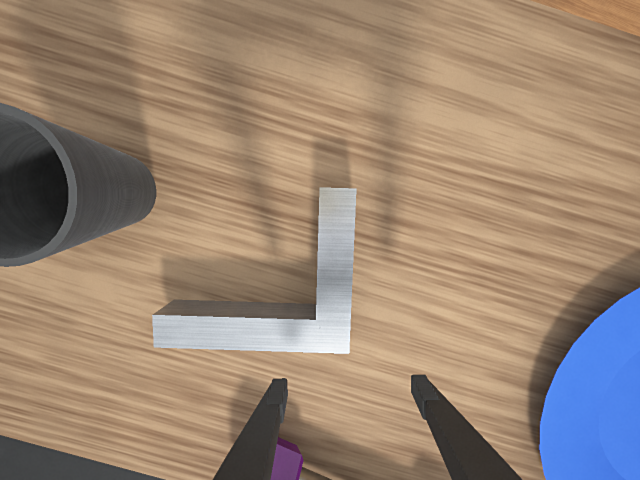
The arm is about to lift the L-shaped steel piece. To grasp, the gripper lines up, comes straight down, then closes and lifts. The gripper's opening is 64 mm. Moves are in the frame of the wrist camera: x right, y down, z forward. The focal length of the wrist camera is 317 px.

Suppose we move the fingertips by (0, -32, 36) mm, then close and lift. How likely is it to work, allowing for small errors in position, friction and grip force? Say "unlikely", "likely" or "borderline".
unlikely

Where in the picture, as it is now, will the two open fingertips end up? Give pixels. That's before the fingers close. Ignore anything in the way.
(294, 310) and (394, 307)

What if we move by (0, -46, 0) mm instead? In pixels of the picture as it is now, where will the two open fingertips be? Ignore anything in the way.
(287, 299) and (410, 295)

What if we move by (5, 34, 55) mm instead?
(302, 399) and (394, 397)

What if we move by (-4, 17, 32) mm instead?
(286, 390) and (389, 388)

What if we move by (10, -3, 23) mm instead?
(308, 363) and (416, 360)
